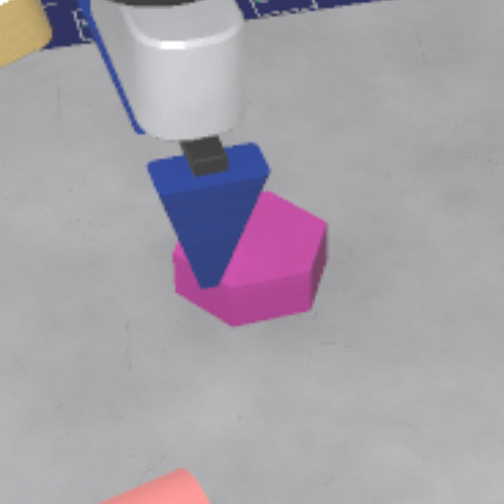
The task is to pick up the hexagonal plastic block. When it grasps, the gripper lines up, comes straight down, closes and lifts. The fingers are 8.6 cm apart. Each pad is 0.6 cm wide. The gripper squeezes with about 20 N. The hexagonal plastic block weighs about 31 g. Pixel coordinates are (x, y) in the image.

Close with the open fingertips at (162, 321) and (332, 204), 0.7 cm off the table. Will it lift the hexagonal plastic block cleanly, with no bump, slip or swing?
Yes
